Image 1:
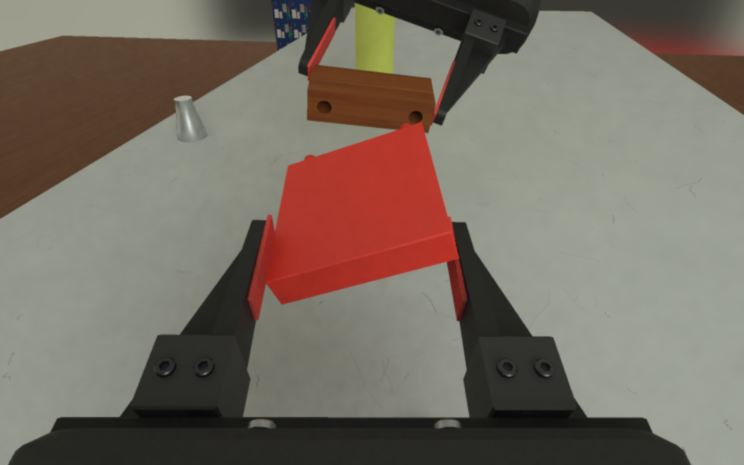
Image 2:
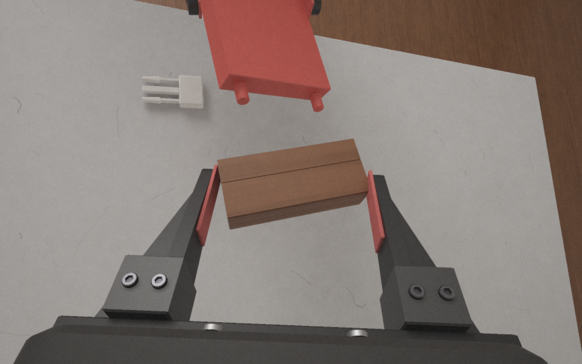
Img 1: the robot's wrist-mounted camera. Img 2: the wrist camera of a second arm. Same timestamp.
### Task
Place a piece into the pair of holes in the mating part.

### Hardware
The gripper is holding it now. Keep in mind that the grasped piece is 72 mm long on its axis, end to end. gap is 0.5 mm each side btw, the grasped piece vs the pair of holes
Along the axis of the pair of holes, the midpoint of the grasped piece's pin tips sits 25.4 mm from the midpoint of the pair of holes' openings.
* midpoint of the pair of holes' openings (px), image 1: [370, 112]
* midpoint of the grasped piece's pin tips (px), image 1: [357, 144]
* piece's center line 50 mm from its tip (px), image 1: [359, 221]
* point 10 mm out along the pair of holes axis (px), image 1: [370, 124]
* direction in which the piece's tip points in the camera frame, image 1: [-0.04, -0.66, 0.75]
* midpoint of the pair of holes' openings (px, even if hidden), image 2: [286, 157]
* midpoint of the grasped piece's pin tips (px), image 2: [284, 106]
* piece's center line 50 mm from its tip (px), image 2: [259, 15]
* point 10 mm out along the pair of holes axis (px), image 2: [280, 137]
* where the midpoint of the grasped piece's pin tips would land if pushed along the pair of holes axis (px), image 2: [297, 155]
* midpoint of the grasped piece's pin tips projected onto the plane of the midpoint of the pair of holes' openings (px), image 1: [358, 111]
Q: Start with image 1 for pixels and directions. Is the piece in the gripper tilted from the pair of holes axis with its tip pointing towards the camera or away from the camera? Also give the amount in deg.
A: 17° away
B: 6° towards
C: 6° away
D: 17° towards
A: C
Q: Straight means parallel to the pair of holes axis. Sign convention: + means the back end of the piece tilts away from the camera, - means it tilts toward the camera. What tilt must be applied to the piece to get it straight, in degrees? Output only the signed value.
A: +6
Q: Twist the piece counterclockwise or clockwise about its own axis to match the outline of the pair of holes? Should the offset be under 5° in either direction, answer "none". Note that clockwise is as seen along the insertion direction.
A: clockwise
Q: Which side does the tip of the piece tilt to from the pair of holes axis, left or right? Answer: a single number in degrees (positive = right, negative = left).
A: -2
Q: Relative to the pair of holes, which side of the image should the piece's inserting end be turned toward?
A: Right
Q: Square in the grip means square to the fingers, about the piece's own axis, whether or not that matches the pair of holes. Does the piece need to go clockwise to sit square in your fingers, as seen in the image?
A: Yes
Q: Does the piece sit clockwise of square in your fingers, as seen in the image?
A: No
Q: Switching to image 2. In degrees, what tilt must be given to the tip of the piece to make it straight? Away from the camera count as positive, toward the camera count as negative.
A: -6°
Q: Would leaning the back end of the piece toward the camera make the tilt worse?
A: Yes
